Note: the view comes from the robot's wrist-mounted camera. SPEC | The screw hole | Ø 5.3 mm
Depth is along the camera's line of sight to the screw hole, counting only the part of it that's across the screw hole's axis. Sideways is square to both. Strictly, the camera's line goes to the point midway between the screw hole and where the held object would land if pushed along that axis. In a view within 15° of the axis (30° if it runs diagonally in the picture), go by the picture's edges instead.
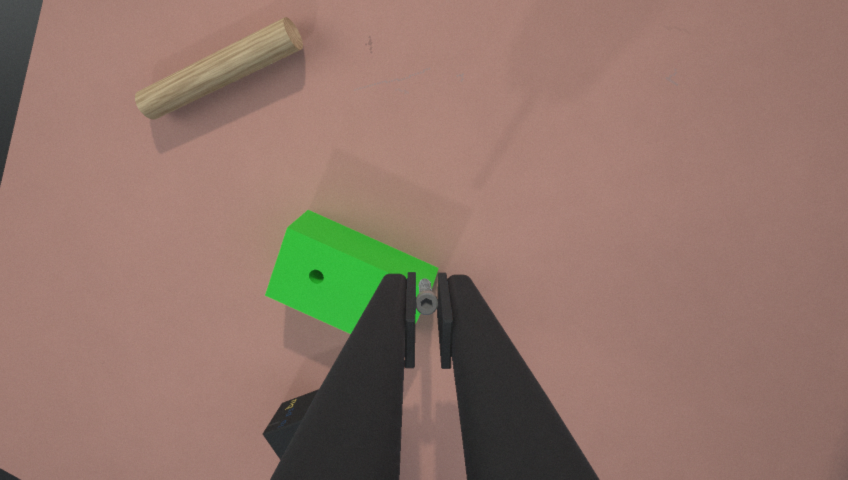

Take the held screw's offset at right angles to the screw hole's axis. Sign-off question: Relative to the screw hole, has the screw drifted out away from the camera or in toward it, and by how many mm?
In toward the camera, 20.4 mm
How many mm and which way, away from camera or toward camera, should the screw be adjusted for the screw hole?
20.4 mm away from the camera.
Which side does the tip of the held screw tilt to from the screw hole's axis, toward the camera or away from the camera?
Away
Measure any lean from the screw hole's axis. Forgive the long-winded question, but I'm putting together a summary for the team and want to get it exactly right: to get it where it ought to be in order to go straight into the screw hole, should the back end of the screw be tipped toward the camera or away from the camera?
Away
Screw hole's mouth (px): [316, 276]
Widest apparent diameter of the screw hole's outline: 16 px
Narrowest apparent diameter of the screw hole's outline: 13 px
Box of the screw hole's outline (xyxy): [308, 269, 323, 283]
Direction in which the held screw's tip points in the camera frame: [-0.01, -0.10, 0.99]
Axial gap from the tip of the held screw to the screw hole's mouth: 3.6 mm
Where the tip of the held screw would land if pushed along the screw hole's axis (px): [426, 279]
